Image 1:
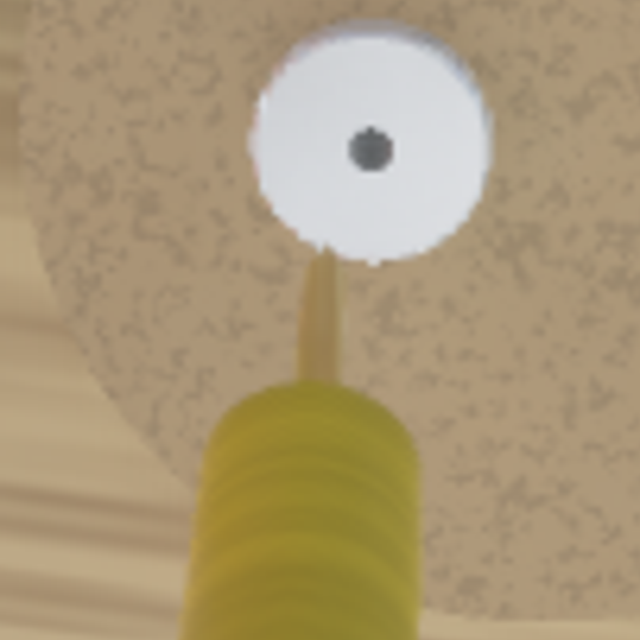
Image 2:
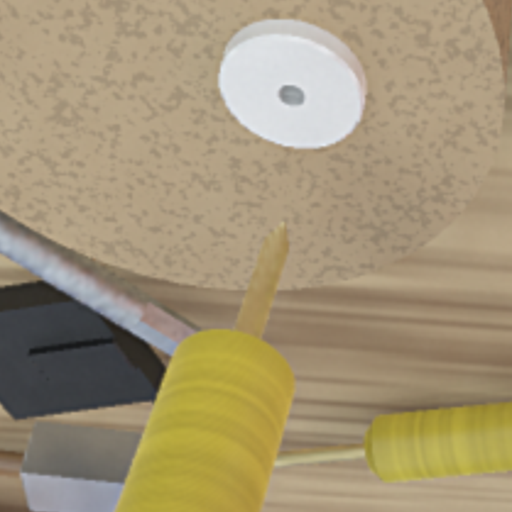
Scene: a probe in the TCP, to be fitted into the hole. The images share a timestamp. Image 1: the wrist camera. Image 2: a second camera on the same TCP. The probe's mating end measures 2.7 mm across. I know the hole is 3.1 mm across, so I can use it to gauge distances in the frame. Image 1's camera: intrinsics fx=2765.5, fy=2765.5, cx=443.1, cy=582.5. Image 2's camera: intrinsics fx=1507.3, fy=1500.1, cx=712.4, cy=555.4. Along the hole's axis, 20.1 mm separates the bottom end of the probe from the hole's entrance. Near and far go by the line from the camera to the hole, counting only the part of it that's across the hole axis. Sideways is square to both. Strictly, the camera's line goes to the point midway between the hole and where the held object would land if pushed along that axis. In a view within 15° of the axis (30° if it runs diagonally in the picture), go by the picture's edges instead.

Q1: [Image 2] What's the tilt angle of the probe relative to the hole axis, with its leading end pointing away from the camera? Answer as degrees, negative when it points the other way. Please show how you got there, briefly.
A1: Leading end at x=283, y=222
30 mm back along its center line: x=222, y=411
If it were straight, that would be at x=242, y=443
The difference has a component of 24.6 px nearer to the camera
At about 6.31 px/mm, that's 24.6 / 6.31 = 3.9 mm
Its tail end leans asin(3.9 / 30) = 7° that way, so its leading end points further from the camera
Answer: +7
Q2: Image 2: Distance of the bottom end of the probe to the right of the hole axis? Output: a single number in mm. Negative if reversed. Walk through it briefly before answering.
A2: Leading end at x=283, y=222, hole at x=291, y=95
Gap along the axis ≈ 20.1 mm
Pushed straight in, it lands at x=307, y=99
Its miss has a component of 15.8 px to the right
Scale that way ≈ 9.22 px/mm
Offset = 15.8 / 9.22 = 1.7 mm
Answer: +1.7
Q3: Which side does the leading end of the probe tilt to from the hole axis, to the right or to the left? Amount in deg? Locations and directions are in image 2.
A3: 4° right
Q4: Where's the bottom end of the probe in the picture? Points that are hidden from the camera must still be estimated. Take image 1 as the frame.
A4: x=327, y=246
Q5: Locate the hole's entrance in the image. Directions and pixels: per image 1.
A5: x=370, y=150
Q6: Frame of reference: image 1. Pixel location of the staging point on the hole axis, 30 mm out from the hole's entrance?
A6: x=345, y=315
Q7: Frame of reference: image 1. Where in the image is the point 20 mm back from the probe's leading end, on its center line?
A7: x=315, y=424
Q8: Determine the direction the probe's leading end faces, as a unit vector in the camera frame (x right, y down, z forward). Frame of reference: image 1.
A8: [0.00, -0.58, 0.81]
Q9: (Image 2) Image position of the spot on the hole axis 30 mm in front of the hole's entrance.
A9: x=253, y=287
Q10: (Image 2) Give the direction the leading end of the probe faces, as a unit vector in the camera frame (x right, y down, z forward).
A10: [0.00, -0.74, 0.67]
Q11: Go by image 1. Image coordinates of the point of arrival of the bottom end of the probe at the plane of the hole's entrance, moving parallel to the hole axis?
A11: x=346, y=142
